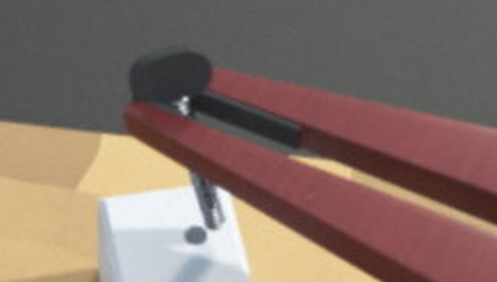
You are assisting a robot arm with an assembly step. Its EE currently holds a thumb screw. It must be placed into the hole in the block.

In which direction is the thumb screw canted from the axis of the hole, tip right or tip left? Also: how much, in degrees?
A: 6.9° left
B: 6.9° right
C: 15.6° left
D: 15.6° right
D
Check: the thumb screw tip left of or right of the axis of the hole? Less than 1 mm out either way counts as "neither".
right
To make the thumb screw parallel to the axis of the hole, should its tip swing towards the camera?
no
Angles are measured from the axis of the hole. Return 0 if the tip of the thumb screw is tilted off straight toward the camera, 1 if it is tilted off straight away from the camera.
0
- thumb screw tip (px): (215, 223)
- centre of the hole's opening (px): (195, 235)
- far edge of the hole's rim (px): (196, 225)
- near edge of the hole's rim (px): (194, 245)
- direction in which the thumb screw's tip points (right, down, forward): [0.23, 0.65, 0.72]
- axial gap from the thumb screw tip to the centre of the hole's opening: 3 mm
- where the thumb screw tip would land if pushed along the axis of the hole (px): (215, 233)
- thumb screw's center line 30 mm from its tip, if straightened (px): (224, 114)
